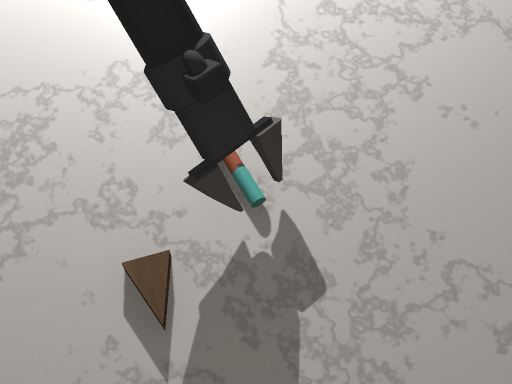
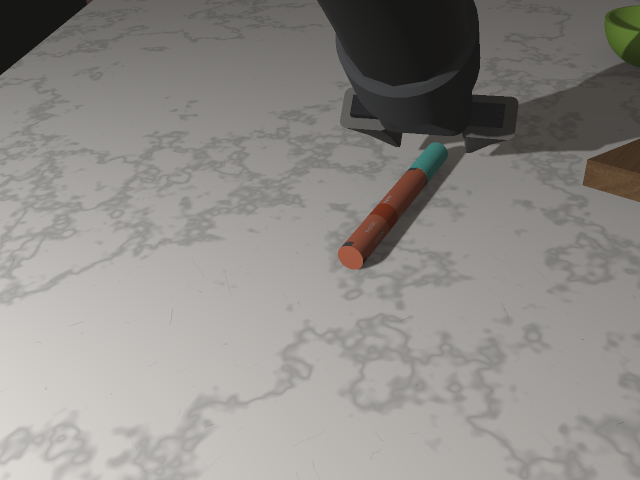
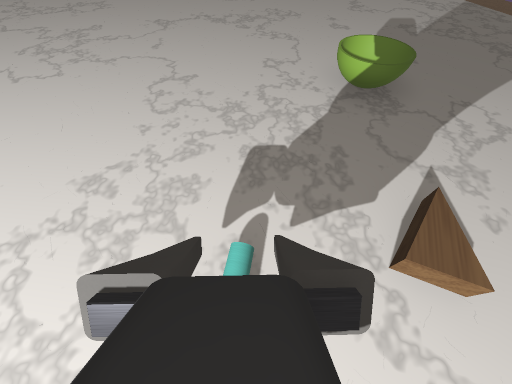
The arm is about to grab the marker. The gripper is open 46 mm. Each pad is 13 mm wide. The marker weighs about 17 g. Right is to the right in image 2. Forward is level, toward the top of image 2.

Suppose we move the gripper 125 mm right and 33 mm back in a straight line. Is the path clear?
No.
